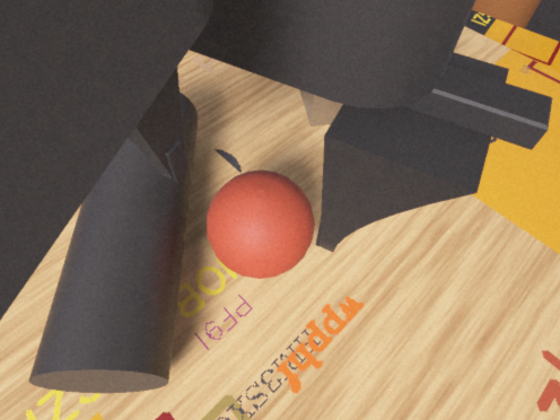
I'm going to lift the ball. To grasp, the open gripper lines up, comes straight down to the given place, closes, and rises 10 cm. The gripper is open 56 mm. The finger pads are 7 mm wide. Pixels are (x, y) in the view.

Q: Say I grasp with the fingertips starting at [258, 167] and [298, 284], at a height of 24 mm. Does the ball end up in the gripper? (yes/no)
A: yes
